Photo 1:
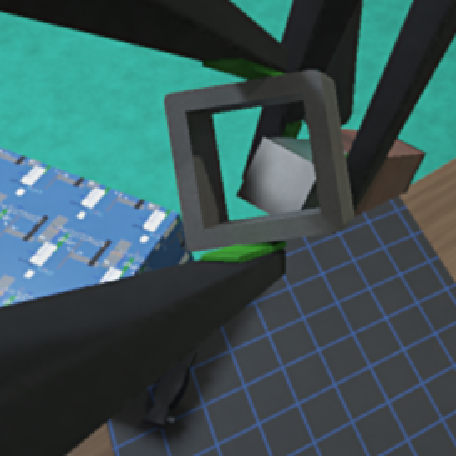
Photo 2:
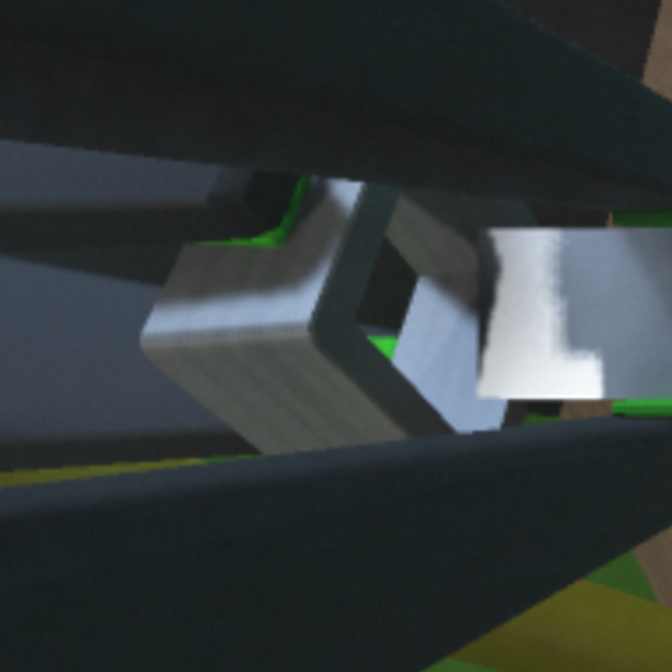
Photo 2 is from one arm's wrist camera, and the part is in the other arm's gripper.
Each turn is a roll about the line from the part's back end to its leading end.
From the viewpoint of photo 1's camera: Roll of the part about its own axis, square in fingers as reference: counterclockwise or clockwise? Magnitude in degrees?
counterclockwise, 9°
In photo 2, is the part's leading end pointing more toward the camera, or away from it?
toward
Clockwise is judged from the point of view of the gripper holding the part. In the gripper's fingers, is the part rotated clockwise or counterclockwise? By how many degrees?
counterclockwise, 9°
